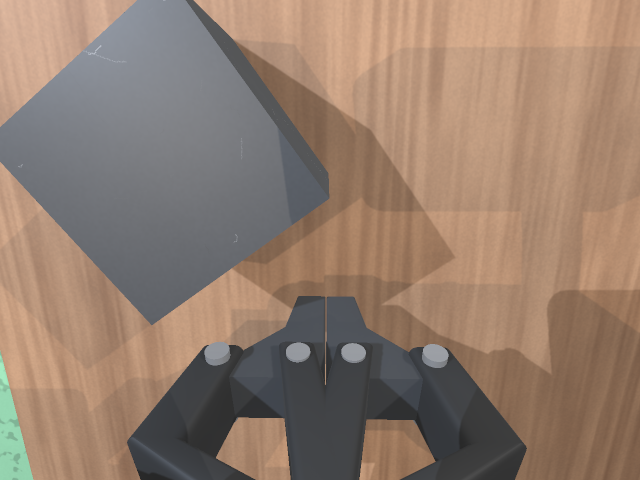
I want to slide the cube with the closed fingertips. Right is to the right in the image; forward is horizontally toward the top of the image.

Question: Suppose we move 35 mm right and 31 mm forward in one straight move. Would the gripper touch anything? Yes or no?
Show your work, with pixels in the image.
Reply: Path of the gripper's tip: (326, 314) to (484, 188)
Height above the table: 16 mm to 16 mm
Nothing is in the way.
Answer: No
